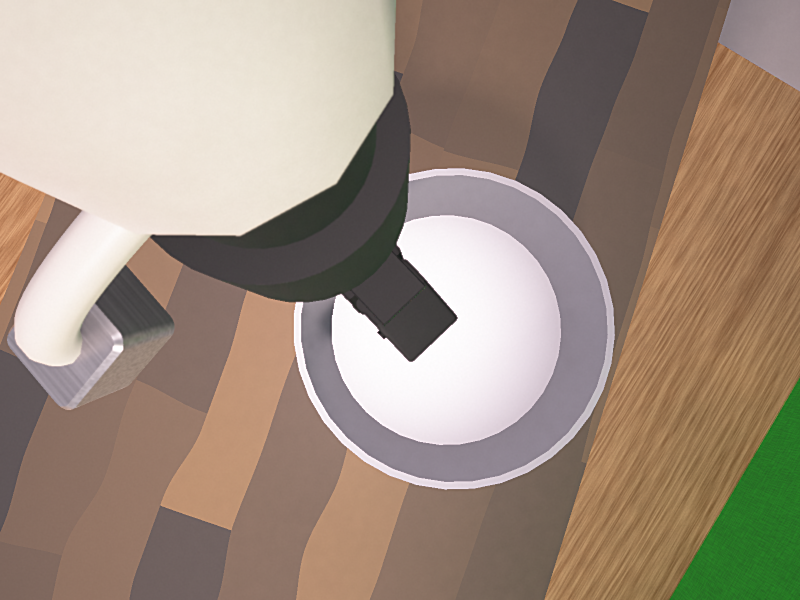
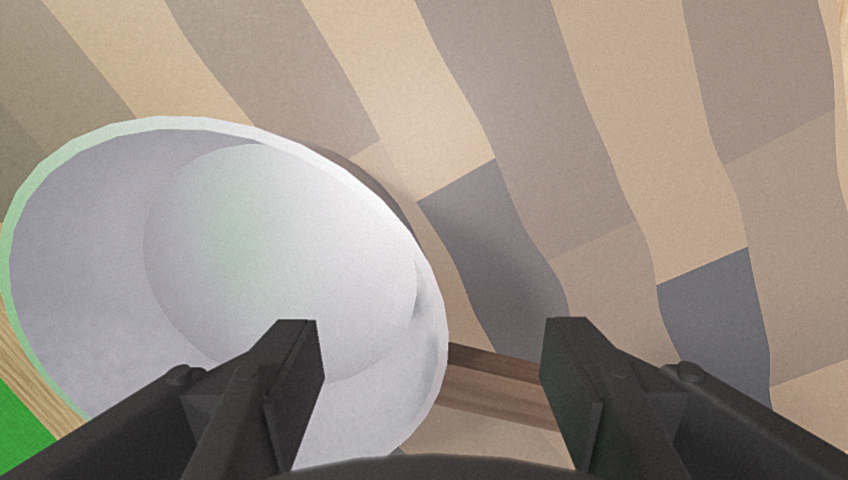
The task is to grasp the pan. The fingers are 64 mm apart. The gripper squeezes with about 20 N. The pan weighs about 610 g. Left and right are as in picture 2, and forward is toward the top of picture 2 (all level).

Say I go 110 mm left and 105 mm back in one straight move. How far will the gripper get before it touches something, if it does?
All the way
